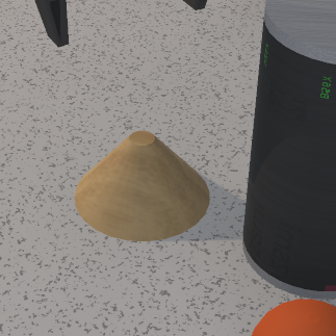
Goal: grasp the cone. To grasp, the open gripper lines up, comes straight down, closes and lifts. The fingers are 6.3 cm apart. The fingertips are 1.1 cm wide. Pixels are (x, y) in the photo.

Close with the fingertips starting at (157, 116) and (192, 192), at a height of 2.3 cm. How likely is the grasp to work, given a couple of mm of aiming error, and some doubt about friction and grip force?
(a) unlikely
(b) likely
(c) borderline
a
